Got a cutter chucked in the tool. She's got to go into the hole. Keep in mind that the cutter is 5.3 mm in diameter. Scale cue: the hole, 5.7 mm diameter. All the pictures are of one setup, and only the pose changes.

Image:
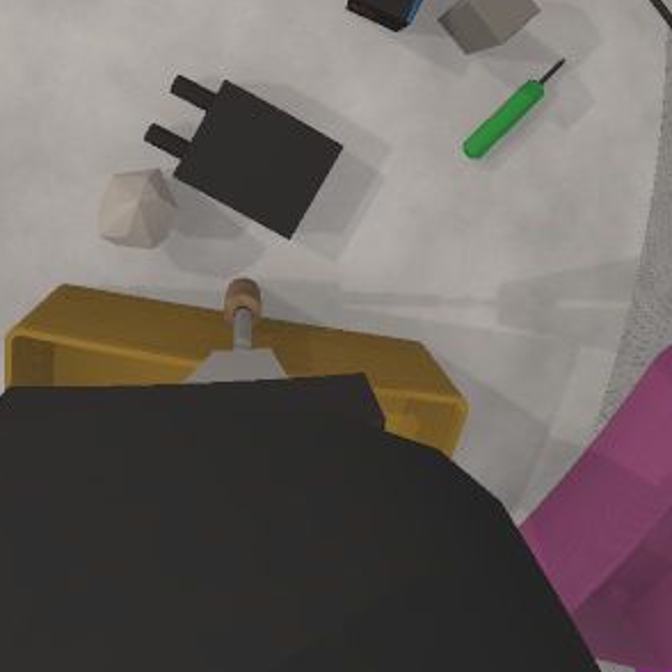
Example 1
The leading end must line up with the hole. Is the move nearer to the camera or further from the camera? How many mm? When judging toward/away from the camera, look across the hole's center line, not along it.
0.0 mm

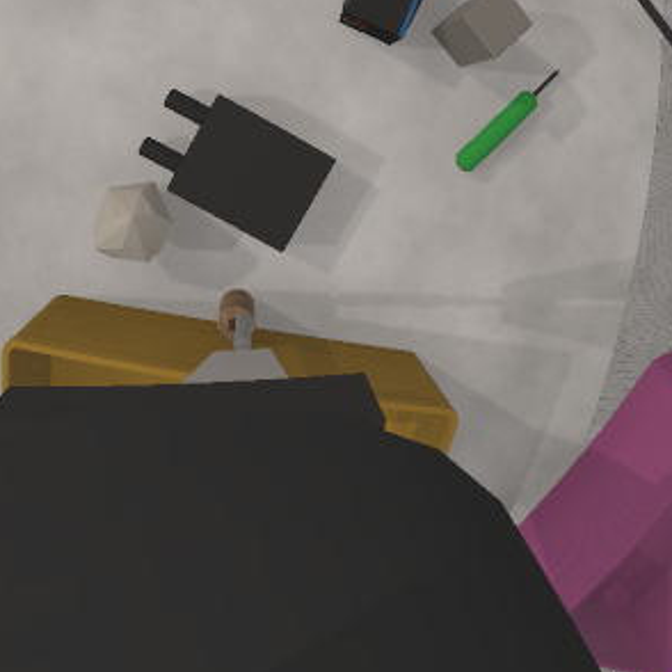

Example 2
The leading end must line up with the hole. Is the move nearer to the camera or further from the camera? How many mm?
Further, 4.0 mm

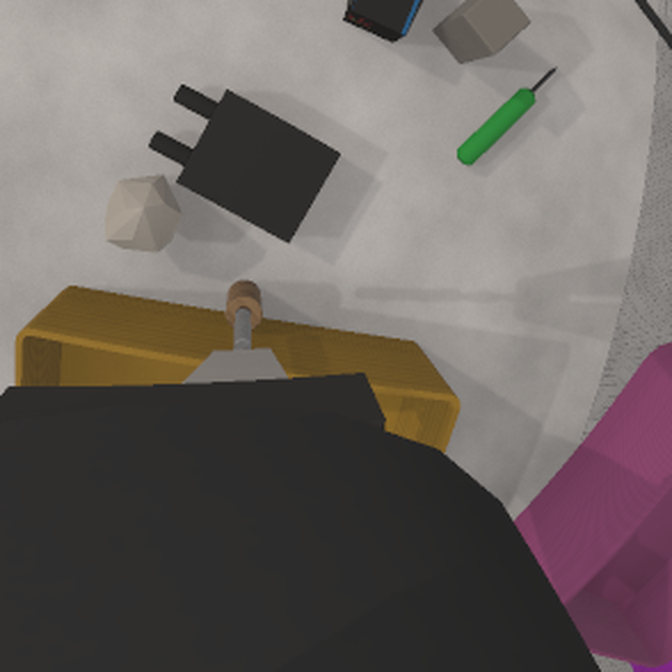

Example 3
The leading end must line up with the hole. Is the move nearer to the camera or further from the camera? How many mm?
Further, 2.9 mm

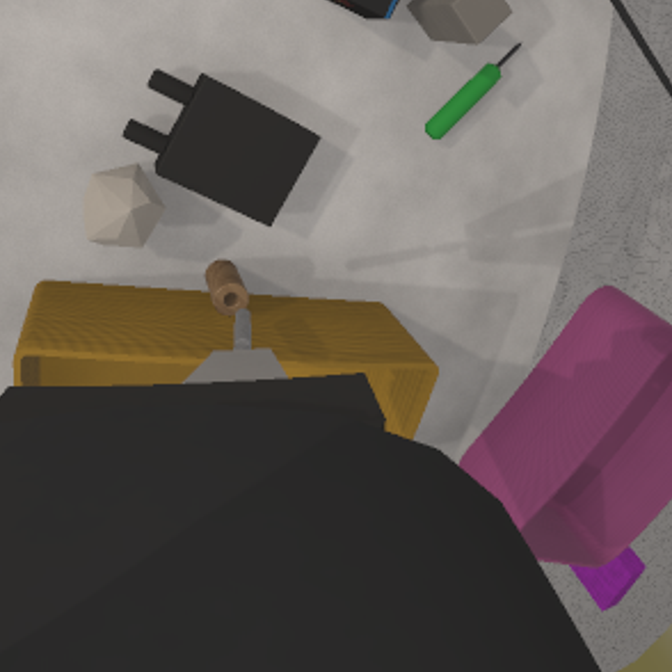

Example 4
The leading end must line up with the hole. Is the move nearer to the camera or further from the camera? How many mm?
Further, 0.8 mm

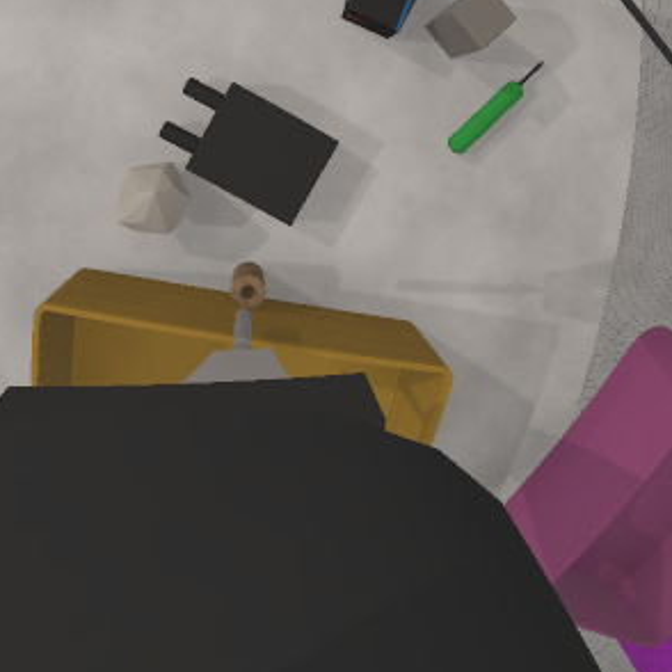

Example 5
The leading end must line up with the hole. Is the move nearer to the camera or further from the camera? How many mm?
Nearer, 1.0 mm

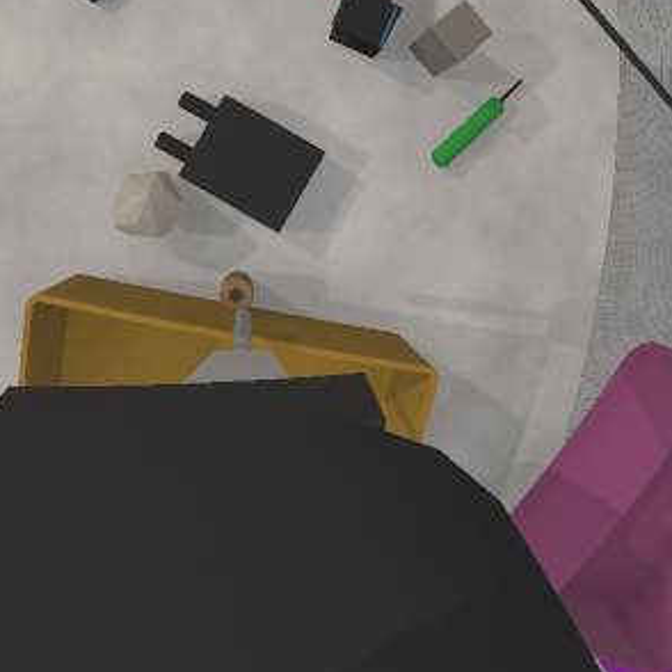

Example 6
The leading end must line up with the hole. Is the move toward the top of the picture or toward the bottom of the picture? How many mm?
Up, 1.5 mm

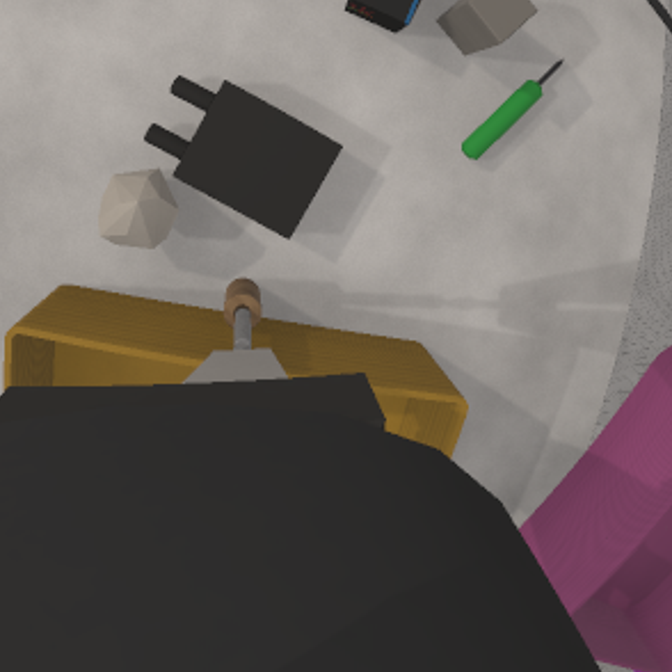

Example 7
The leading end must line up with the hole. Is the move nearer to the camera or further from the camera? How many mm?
Nearer, 0.1 mm

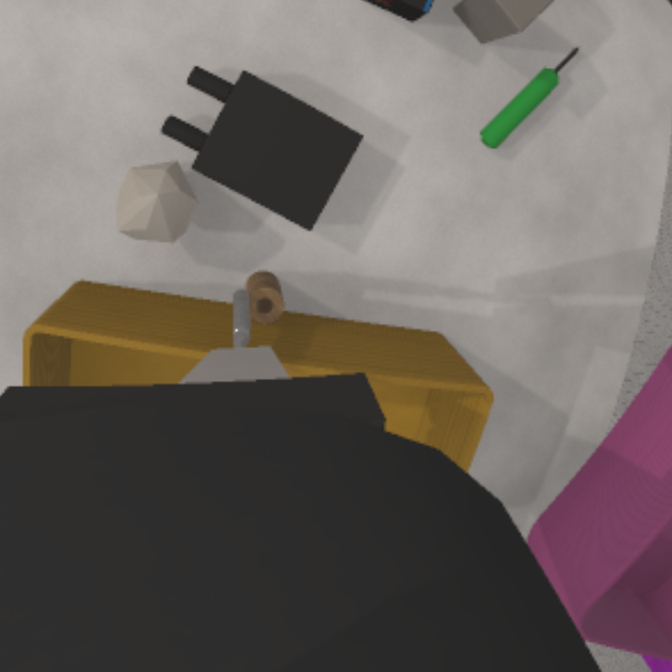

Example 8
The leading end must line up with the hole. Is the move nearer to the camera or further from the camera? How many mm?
Further, 4.5 mm
